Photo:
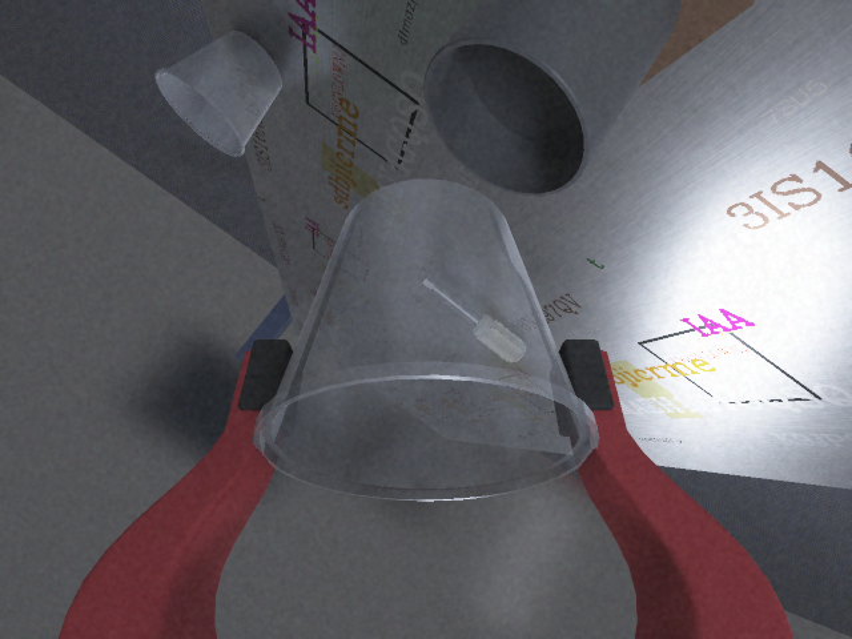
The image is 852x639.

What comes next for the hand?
Tilt the held part's tail end 24.8° left and 26.6° farther from the camera, pivoting on its leading end. Shift the held part 2.3 mm left. Then guide it straight in.

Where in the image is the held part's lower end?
(426, 247)

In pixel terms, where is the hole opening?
(500, 128)

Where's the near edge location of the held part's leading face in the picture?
(452, 181)

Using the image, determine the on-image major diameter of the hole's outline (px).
178

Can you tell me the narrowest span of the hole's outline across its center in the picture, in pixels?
122

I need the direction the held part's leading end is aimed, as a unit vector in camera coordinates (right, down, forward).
[0.00, -0.81, 0.58]

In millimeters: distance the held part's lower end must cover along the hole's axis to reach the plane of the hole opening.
39.6 mm

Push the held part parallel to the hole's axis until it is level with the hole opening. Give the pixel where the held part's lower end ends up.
(507, 134)

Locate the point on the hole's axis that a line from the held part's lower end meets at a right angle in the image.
(418, 241)
